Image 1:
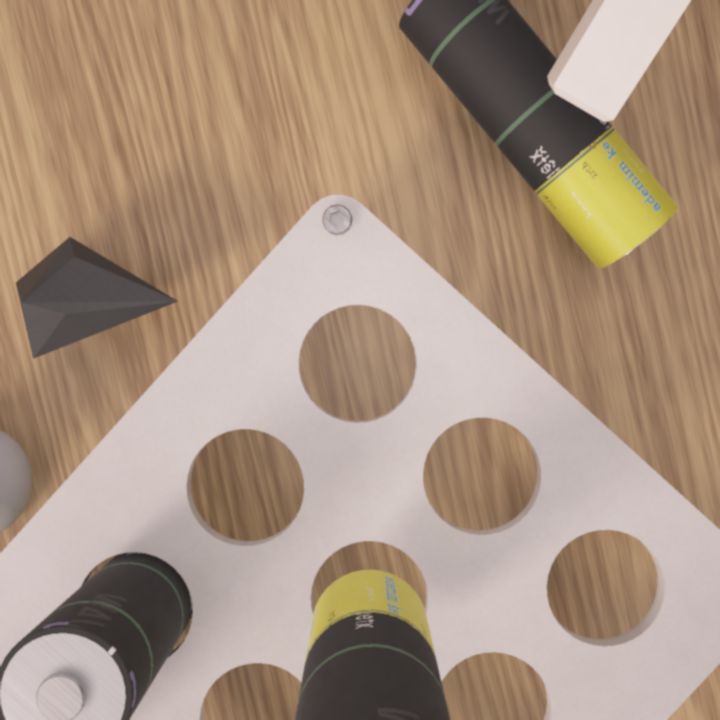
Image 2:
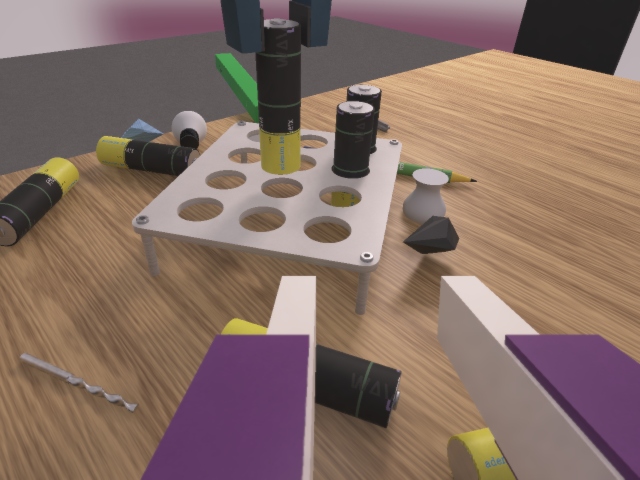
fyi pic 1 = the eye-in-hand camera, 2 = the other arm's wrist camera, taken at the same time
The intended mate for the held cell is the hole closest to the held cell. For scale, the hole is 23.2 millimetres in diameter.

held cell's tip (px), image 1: (369, 626)
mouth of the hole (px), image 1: (369, 599)
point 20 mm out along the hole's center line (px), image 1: (369, 637)
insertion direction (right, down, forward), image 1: [0.01, -0.03, 1.00]
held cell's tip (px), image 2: (280, 166)
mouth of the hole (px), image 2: (281, 187)
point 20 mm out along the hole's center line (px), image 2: (281, 153)
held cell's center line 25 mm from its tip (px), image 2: (279, 121)
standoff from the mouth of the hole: 12.6 mm
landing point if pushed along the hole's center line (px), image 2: (281, 186)
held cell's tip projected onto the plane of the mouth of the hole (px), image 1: (369, 603)
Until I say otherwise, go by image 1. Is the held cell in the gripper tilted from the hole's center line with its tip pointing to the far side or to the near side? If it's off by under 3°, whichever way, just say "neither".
neither
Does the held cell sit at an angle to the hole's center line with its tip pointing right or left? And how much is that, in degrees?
0°
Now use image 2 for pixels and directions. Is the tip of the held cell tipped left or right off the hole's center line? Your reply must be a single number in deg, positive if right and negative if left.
0
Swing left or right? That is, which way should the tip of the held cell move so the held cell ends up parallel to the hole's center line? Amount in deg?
0°
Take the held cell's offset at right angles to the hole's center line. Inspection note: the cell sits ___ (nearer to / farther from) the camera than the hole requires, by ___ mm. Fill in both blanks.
Farther from, 0.8 mm
